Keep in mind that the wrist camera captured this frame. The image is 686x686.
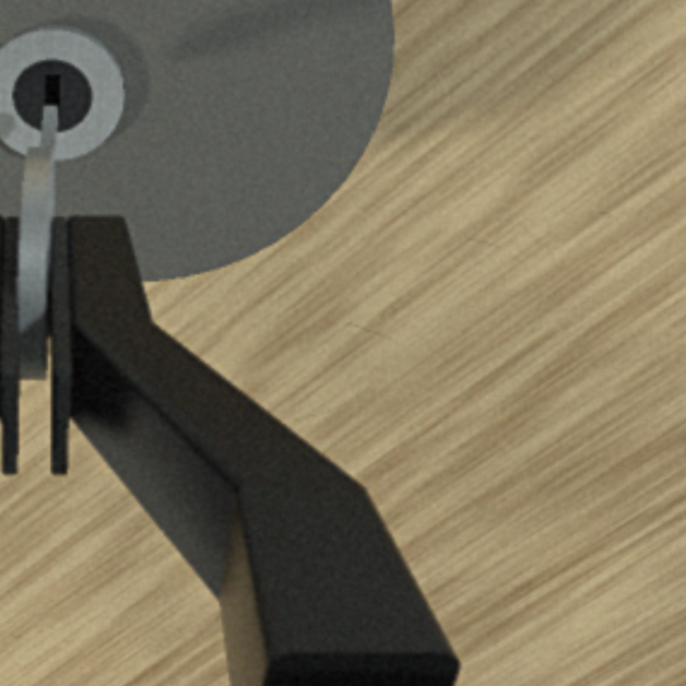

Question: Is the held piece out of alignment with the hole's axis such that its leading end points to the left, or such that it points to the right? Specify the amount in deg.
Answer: 0 degrees
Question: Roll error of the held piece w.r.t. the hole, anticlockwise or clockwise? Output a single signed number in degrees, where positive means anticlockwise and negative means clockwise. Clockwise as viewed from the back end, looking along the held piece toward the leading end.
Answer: 0
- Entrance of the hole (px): (52, 96)
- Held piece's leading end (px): (51, 117)
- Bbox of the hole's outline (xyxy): [44, 74, 60, 118]
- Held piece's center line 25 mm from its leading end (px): (43, 197)
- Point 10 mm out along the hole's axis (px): (49, 123)
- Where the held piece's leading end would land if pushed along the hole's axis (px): (53, 96)
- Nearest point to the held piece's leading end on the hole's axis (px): (50, 117)
